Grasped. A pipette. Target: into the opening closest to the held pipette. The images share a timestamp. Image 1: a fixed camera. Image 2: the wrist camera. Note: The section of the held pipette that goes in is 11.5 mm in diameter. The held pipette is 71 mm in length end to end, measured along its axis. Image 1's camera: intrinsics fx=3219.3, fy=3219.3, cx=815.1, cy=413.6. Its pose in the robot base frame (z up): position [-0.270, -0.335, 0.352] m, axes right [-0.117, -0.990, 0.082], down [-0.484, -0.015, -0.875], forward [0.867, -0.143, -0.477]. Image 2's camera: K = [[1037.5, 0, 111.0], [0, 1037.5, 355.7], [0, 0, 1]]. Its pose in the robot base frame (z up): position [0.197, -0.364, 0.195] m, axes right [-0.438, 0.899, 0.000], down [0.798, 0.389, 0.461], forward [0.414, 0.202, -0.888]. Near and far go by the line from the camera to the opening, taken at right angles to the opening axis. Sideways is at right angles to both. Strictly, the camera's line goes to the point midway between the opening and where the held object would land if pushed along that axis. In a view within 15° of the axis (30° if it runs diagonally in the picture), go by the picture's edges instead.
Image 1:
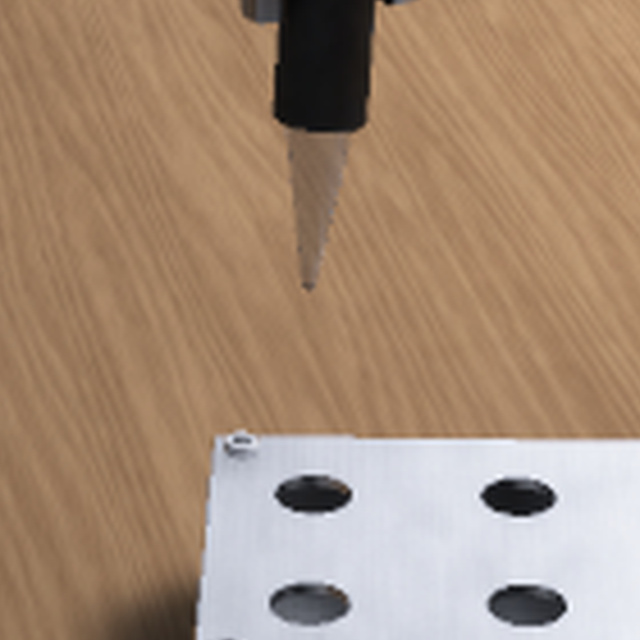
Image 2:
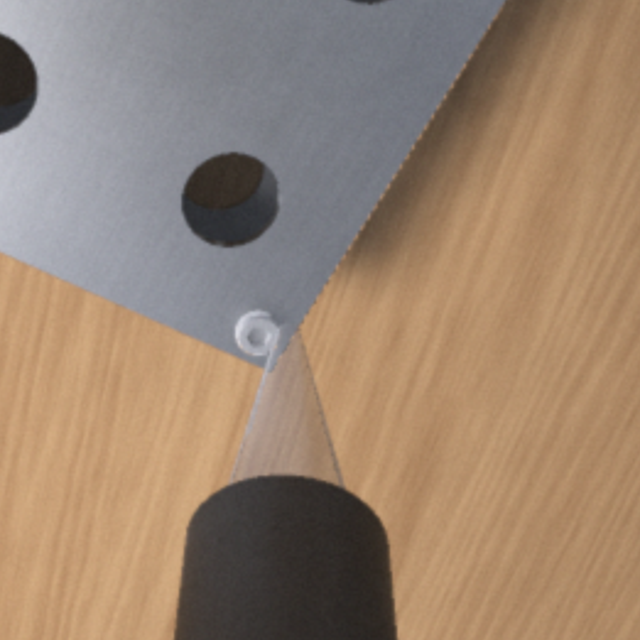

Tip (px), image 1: [308, 287]
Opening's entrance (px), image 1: [313, 494]
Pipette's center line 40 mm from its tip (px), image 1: [323, 58]
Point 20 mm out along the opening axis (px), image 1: [314, 396]
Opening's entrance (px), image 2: [230, 201]
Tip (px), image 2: [288, 331]
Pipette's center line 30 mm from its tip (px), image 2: [285, 551]
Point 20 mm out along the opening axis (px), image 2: [247, 255]
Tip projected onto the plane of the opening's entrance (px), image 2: [242, 198]
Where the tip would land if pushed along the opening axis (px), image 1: [306, 497]
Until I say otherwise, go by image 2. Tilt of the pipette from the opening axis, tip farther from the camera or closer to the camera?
Closer
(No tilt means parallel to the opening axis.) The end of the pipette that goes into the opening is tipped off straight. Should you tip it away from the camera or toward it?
away
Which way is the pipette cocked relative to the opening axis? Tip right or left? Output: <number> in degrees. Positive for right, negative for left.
11
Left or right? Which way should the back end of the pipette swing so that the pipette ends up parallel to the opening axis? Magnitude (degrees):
Right, 11°
